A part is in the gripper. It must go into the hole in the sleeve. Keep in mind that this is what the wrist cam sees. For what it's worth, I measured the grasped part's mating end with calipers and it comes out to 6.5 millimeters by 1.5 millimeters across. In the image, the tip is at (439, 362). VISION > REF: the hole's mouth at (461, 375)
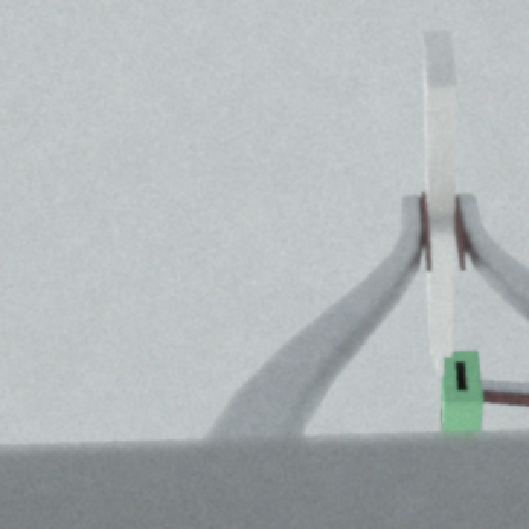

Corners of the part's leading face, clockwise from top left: (435, 349), (442, 349), (443, 376), (436, 376)
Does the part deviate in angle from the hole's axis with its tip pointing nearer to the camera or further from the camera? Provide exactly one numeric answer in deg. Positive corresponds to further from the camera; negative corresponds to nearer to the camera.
0
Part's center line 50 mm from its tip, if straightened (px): (439, 195)
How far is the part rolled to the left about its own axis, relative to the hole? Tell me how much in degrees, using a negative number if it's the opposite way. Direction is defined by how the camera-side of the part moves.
0
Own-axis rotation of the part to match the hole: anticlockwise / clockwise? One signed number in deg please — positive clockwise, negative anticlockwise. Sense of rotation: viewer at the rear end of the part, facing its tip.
0
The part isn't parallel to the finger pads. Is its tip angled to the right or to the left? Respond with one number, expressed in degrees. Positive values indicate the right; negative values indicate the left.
0
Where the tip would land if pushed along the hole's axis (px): (439, 393)
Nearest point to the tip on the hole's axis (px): (462, 345)
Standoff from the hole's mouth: 11.5 mm
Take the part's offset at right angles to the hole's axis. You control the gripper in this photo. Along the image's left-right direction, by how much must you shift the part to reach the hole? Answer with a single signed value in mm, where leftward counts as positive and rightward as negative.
-4.7 mm
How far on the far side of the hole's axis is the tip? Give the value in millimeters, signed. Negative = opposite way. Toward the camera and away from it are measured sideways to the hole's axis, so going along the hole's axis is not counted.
-4.5
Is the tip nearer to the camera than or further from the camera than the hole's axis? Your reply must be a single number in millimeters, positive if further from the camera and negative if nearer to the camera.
-4.5
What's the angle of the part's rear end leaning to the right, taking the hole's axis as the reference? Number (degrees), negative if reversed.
0
